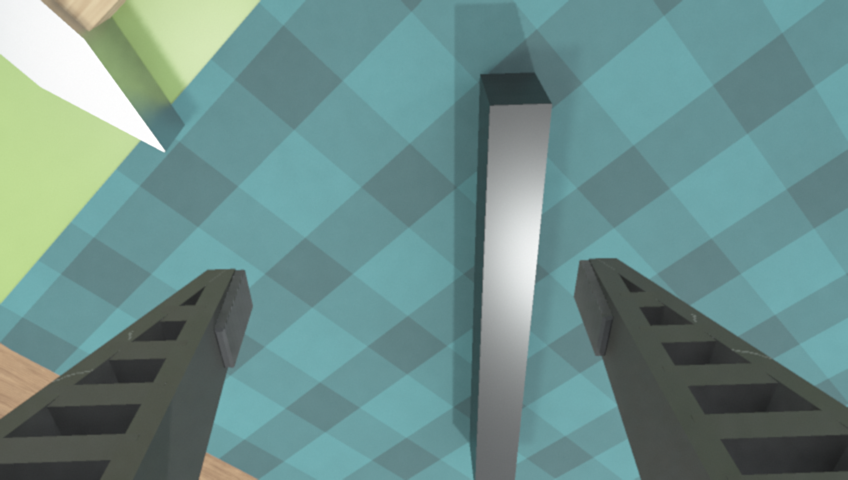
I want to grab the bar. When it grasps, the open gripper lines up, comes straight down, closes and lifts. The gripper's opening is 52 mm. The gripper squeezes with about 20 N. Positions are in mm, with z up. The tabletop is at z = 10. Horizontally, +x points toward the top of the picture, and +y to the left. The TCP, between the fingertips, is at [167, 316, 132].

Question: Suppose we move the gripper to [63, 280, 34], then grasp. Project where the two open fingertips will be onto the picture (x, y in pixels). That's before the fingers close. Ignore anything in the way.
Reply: [437, 339] and [570, 335]

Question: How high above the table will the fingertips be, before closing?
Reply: 24 mm

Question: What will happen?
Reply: It's held firmly, and lifts cleanly.

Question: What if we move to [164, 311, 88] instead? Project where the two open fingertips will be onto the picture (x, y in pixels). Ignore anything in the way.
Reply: [313, 173] and [547, 167]

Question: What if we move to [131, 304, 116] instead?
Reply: [348, 369] and [589, 362]

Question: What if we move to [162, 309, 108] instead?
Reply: [313, 228] and [576, 221]
